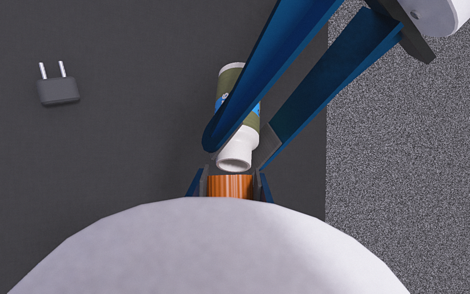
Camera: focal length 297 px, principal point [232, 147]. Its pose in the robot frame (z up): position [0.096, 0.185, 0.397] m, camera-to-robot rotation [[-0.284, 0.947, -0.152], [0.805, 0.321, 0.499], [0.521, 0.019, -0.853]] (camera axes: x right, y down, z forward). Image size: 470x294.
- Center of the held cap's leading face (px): [229, 175]
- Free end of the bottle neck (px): [233, 165]
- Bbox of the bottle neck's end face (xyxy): [215, 157, 250, 172]
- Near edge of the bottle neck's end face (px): [233, 158]
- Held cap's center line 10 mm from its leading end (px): [229, 194]
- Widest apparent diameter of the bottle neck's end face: 35 px
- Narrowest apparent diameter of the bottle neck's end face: 14 px
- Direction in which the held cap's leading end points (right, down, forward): [-0.02, -0.99, 0.13]
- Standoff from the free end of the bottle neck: 6.4 mm
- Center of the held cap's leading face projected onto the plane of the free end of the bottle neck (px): [230, 164]
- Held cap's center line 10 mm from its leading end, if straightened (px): [228, 193]
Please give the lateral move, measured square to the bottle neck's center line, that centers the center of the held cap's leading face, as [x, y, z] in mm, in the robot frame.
[0.0, 1.9, 0.0]
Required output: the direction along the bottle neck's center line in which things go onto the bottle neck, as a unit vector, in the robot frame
[-0.93, 0.00, -0.37]
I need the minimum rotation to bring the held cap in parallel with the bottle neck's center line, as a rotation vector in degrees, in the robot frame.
[6, -13, -15]
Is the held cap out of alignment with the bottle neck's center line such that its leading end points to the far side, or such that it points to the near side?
Near side
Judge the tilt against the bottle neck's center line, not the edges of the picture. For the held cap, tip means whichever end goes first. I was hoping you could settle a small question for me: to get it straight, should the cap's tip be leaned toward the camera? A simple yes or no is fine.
No
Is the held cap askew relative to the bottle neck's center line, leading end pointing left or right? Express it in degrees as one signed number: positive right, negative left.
-6
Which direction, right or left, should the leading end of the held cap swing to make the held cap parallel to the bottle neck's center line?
Right
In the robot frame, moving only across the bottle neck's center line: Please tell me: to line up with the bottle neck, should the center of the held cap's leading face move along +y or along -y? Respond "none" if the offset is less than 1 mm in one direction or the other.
+y
